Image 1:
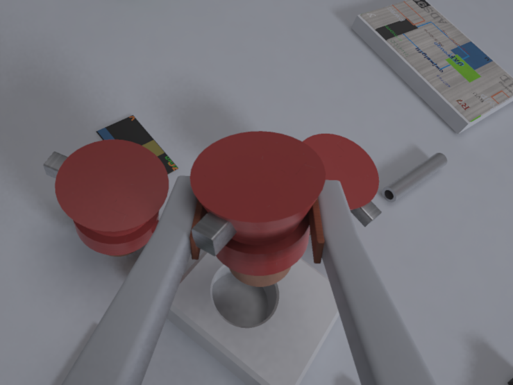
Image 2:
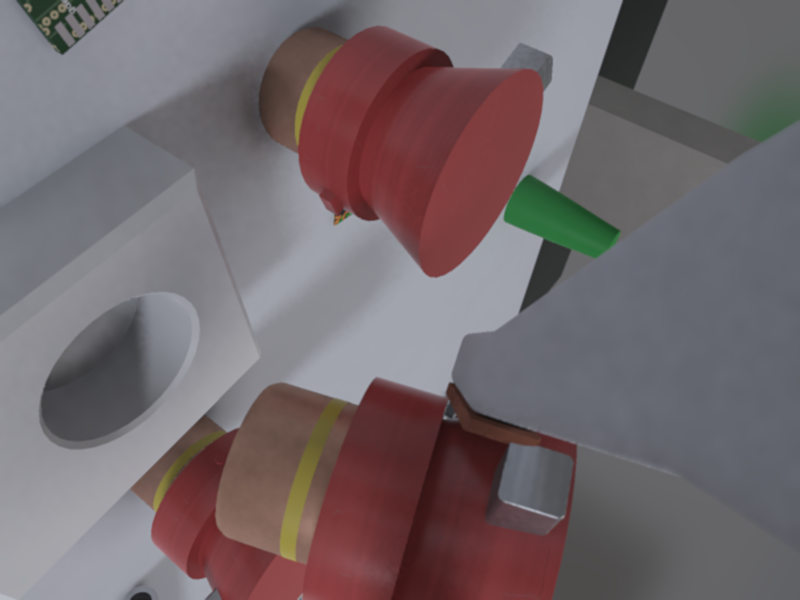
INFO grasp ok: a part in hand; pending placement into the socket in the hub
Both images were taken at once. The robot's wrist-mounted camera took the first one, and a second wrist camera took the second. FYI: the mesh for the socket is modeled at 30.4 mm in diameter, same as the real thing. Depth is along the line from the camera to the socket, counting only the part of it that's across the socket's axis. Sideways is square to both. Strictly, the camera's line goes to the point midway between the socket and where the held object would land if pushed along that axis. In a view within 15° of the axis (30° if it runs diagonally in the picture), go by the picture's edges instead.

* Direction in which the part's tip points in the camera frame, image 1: [0.02, 0.71, 0.71]
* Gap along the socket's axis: 26.7 mm
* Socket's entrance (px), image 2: x=127, y=371
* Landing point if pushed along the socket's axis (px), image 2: x=147, y=372
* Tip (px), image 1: x=259, y=260
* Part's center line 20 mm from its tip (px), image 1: x=259, y=228
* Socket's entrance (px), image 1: x=245, y=291
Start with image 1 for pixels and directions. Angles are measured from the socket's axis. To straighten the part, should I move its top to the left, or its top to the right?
Top to the right
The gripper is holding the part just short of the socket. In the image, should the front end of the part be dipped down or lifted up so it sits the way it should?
up
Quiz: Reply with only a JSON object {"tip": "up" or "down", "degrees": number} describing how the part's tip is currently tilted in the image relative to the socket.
{"tip": "down", "degrees": 14}
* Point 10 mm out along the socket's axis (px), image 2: x=165, y=402
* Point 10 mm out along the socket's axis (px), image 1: x=250, y=285
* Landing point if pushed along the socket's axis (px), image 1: x=246, y=281
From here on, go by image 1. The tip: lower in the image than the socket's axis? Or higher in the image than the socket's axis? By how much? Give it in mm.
5.1 mm higher
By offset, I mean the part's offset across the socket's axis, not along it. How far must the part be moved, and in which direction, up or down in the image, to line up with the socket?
5.1 mm down
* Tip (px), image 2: x=251, y=455
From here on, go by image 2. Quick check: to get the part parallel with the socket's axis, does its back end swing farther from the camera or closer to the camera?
Closer
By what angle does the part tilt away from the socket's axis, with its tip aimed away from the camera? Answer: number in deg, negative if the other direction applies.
-6
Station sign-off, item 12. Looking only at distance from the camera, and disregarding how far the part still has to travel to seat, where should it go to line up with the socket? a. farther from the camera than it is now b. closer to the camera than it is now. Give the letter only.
b
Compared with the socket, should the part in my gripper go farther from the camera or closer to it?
It should go closer to the camera.
